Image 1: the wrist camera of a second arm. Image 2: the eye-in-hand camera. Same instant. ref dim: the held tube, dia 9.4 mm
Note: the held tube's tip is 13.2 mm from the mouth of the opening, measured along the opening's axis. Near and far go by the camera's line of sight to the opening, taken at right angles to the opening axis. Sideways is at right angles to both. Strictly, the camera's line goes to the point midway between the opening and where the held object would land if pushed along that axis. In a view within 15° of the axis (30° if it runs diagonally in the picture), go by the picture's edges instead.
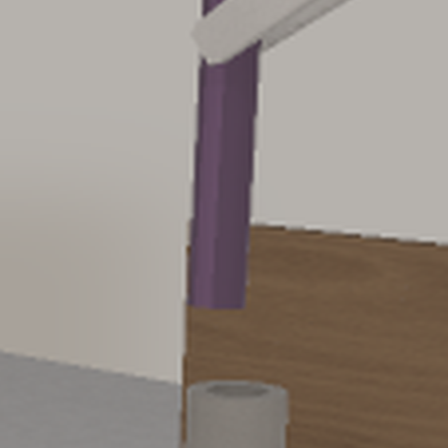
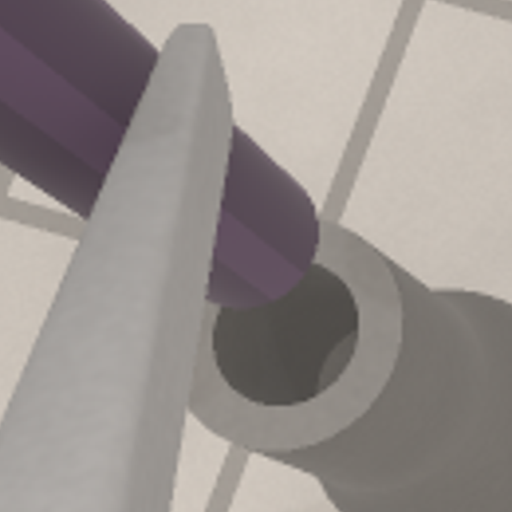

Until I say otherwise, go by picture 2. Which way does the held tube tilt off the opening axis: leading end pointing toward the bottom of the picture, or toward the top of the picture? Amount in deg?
down, 1°
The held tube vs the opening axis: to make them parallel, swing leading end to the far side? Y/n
no
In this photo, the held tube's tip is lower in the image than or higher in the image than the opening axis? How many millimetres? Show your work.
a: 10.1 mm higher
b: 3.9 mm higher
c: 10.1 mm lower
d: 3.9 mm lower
Leading end at (247, 237), opening at (286, 332)
Gap along the axis ≈ 13.2 mm
Pushed straight in, it lands at (297, 269)
Its miss has a component of 59.4 px toward the top of the picture
Scale that way ≈ 15.1 px/mm
Offset = 59.4 / 15.1 = 3.9 mm
=> b
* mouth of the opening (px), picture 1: (237, 390)
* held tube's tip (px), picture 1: (216, 305)
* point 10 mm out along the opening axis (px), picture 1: (240, 328)
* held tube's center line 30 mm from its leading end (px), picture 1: (226, 113)
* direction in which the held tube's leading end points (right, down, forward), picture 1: [-0.05, 0.98, 0.19]
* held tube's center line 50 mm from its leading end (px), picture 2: (32, 65)
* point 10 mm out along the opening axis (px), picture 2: (248, 311)
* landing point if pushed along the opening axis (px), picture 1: (212, 387)
